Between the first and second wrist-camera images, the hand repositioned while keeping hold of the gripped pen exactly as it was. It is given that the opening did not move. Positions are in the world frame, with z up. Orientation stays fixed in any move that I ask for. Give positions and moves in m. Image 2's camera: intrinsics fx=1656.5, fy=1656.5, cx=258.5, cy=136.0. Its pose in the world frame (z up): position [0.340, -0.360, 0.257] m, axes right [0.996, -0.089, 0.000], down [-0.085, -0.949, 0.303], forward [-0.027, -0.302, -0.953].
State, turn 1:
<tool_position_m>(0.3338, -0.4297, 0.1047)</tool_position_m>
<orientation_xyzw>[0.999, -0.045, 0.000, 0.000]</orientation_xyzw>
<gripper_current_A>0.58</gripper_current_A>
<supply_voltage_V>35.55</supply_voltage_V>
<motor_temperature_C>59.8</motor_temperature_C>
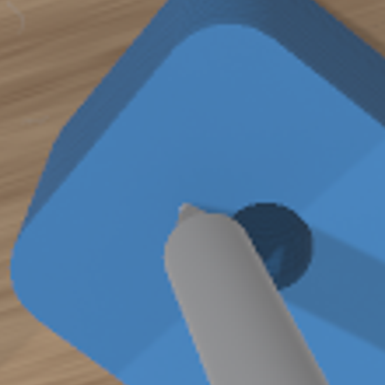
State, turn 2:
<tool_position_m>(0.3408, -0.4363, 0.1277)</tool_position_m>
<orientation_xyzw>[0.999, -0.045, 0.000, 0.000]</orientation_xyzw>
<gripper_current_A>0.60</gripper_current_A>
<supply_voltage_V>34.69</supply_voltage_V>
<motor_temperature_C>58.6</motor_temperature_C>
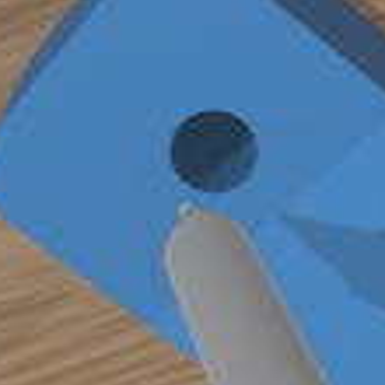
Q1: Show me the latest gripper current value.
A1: 0.60 A
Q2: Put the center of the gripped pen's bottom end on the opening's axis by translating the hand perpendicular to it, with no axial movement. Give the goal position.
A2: (0.3440, -0.4365, 0.1277)
